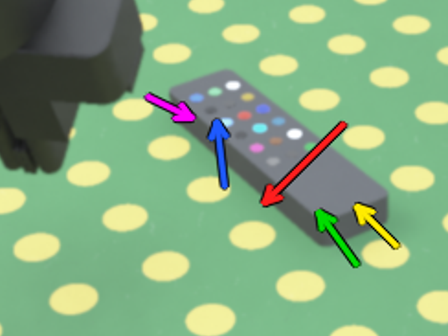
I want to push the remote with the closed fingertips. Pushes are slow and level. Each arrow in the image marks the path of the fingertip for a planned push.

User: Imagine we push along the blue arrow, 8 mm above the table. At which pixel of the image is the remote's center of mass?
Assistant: (272, 151)

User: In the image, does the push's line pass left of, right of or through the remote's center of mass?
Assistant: Left of it

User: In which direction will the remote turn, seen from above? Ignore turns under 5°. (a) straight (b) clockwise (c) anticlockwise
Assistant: b
